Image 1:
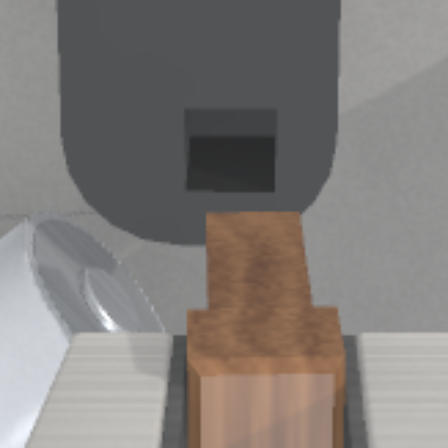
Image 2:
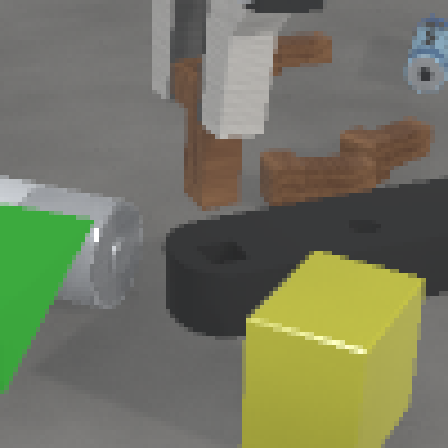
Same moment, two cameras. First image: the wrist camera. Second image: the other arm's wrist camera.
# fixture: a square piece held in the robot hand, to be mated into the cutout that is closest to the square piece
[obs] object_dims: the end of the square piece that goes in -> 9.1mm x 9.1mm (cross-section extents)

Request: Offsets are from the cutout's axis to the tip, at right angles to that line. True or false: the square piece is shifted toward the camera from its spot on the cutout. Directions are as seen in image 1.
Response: False
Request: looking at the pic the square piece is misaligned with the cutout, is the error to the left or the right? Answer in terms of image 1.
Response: to the right
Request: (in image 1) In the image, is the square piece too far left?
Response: No
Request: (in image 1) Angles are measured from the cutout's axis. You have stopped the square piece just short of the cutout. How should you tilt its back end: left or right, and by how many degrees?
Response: Left, 2.5°
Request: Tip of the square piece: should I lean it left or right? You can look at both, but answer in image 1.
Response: Right.
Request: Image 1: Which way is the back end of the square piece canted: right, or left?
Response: It's canted right.
